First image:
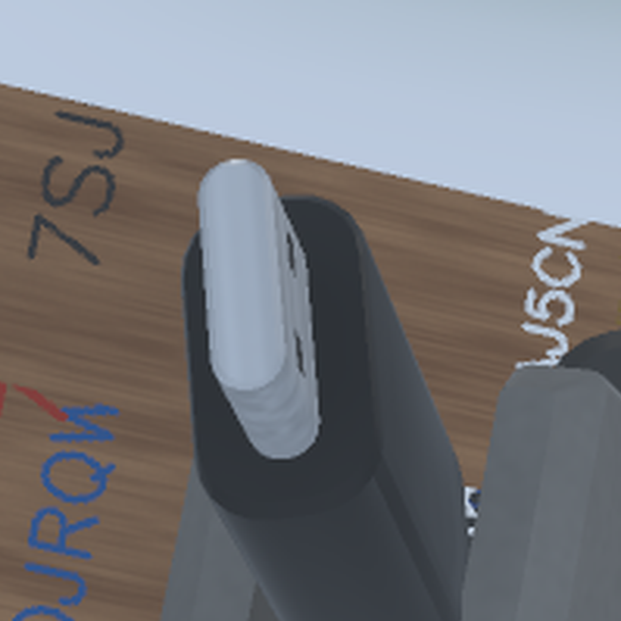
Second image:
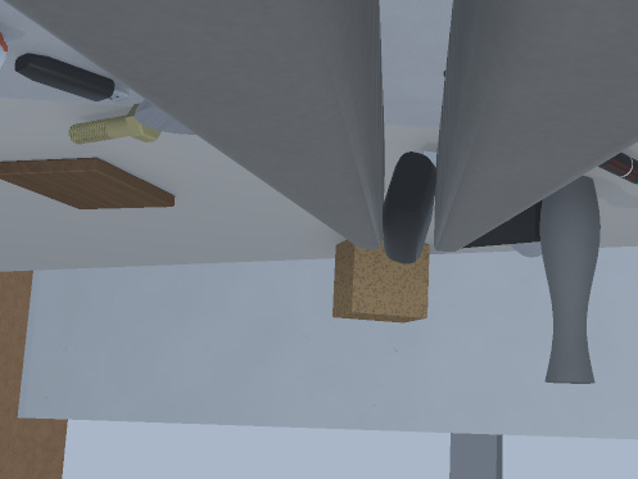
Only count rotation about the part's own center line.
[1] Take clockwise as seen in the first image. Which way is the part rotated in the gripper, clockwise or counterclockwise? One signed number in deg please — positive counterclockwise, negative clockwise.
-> 14.9

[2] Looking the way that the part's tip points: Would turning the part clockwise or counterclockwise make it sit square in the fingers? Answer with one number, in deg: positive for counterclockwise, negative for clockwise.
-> 14.9

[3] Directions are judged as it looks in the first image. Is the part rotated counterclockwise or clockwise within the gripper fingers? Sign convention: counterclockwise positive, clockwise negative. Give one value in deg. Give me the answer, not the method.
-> 14.9

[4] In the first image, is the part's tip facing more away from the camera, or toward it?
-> toward

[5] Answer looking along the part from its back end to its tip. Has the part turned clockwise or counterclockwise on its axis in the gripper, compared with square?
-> clockwise
